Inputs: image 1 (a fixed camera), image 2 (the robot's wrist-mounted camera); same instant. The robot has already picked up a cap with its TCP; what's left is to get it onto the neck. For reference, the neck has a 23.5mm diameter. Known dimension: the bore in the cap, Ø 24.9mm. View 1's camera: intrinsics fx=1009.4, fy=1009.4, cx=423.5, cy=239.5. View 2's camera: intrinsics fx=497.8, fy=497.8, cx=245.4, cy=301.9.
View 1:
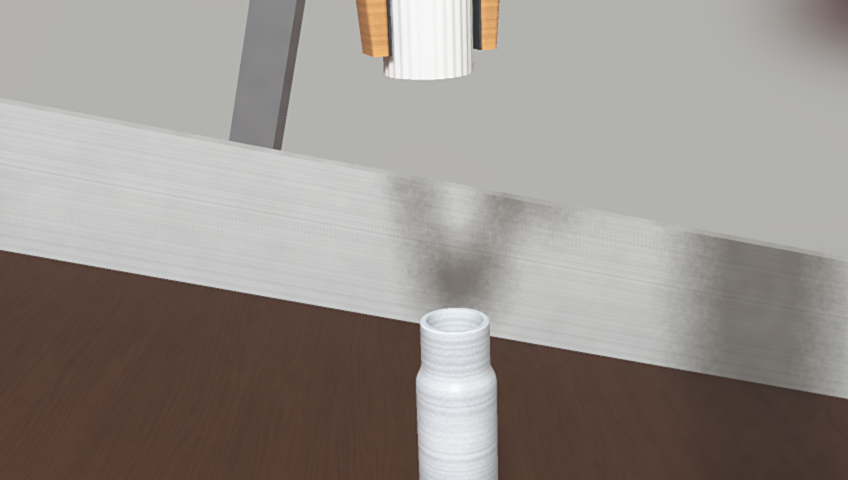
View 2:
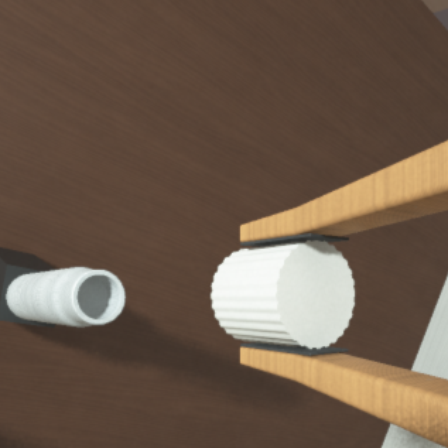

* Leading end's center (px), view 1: (428, 72)
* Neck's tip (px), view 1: (454, 319)
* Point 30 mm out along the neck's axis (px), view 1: (452, 234)
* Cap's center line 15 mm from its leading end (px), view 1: (427, 25)
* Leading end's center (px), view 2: (250, 295)
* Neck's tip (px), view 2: (99, 297)
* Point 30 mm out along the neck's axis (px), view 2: (129, 297)
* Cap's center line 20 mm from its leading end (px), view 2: (291, 294)
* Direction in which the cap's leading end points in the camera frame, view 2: [-0.59, -0.01, 0.81]
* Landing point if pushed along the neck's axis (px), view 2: (140, 295)
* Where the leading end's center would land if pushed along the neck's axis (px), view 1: (435, 302)
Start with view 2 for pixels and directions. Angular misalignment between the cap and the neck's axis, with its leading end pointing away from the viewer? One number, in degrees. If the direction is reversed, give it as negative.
1
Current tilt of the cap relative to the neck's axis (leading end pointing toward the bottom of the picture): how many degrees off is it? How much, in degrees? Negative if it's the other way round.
0
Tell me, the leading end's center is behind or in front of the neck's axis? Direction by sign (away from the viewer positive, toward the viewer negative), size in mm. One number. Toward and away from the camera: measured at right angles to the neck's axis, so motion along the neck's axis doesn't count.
18.6
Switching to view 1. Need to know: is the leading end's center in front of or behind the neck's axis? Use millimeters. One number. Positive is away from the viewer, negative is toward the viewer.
17.4
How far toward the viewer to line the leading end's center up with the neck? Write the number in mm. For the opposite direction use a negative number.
17.4
